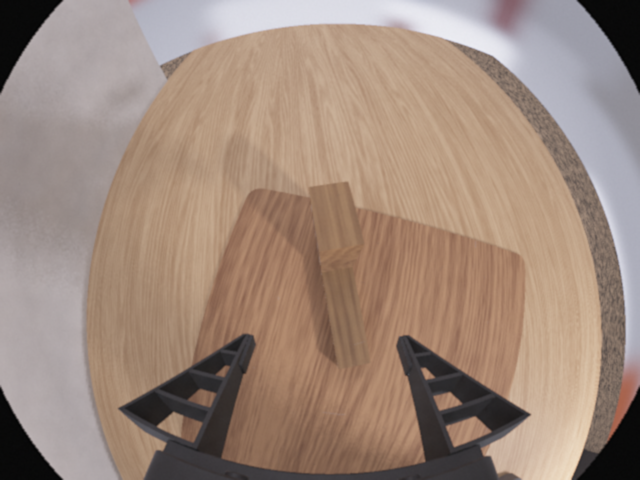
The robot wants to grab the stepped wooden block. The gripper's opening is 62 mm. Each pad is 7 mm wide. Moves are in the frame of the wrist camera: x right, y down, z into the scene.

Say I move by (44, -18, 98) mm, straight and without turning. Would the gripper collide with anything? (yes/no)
yes

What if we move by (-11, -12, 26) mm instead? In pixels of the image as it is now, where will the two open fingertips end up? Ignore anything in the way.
(248, 298) and (363, 301)

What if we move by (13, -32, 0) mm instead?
(282, 268) and (430, 268)

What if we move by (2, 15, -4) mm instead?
(260, 372) and (400, 373)

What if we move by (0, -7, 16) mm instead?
(263, 312) and (387, 313)
